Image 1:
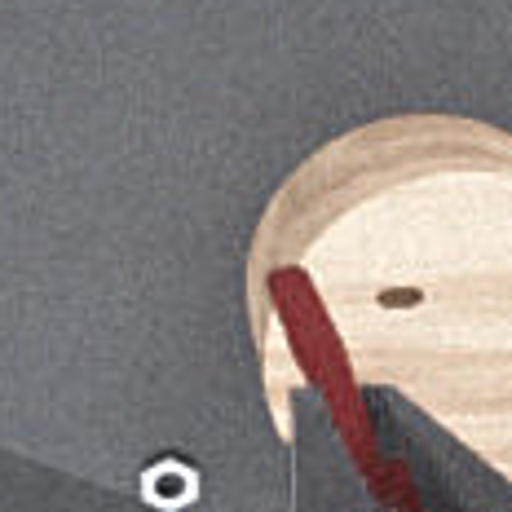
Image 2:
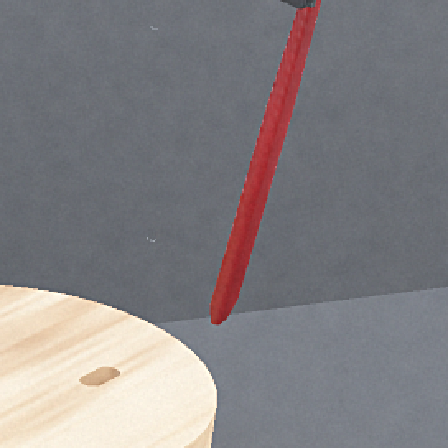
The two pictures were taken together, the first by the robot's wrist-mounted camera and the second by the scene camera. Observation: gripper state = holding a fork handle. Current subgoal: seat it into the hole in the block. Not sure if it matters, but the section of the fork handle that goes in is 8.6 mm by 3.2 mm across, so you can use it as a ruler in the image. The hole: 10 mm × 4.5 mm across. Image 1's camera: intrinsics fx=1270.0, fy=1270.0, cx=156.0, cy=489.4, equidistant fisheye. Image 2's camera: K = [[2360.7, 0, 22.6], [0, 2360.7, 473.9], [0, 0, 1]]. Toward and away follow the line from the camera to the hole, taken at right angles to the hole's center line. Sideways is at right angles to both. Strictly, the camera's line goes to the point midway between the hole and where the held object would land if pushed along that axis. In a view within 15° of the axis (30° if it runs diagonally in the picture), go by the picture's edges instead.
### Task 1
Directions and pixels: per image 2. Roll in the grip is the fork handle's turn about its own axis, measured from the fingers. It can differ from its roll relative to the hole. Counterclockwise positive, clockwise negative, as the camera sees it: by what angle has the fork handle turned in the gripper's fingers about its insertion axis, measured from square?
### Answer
9.0°

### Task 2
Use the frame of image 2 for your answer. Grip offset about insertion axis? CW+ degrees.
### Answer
-9.0°

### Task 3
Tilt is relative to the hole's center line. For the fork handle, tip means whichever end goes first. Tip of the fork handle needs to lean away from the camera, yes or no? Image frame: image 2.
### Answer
No

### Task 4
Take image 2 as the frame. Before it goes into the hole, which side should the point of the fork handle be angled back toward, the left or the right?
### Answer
It should be angled back toward the right.

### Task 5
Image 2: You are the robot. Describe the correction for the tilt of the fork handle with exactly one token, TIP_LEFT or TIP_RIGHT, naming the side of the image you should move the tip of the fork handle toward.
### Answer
TIP_RIGHT

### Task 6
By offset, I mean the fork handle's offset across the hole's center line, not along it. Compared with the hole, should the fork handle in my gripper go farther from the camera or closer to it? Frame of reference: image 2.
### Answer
It should go closer to the camera.

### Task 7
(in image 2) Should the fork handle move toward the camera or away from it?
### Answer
toward

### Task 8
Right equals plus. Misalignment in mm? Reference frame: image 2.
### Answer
20.8 mm

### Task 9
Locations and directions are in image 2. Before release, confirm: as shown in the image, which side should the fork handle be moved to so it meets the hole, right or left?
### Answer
Left

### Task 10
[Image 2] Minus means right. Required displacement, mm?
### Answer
20.8 mm

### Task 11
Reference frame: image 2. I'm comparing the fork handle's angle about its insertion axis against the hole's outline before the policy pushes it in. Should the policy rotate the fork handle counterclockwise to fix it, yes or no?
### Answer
No.

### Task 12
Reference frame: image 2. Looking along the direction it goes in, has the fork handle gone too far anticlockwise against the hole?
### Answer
Yes

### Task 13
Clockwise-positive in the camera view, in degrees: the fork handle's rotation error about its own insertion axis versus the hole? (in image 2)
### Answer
-9.0°
